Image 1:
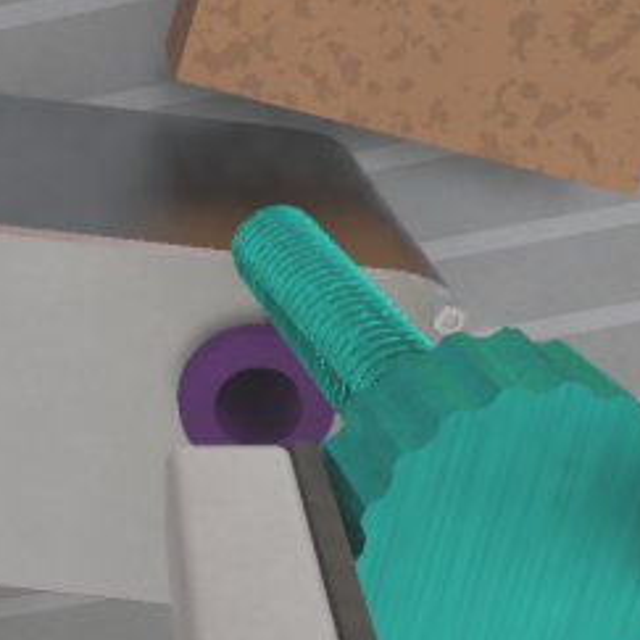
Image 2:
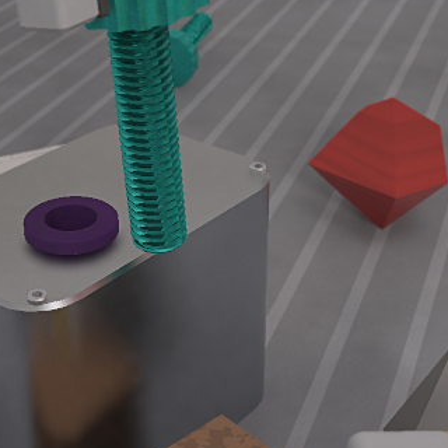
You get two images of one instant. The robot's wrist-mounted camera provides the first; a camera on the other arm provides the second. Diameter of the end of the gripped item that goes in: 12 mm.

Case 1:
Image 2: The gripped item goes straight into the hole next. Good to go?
No. Tilt the gripped item's tail end 4° right and 7° away from the camera, pivoting on its leading end. Move the gripped item 19 mm left and 16 mm away from the camera. Then push it straight in.
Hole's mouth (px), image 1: (258, 407)
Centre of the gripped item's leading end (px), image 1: (274, 246)
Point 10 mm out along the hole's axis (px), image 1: (269, 447)
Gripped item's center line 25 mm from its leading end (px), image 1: (344, 331)
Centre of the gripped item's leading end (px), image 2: (159, 237)
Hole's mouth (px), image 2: (70, 217)
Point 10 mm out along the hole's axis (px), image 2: (68, 177)
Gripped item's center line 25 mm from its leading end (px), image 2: (148, 136)
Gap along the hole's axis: 3 mm
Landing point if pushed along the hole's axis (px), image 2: (159, 249)
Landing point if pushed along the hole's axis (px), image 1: (271, 238)
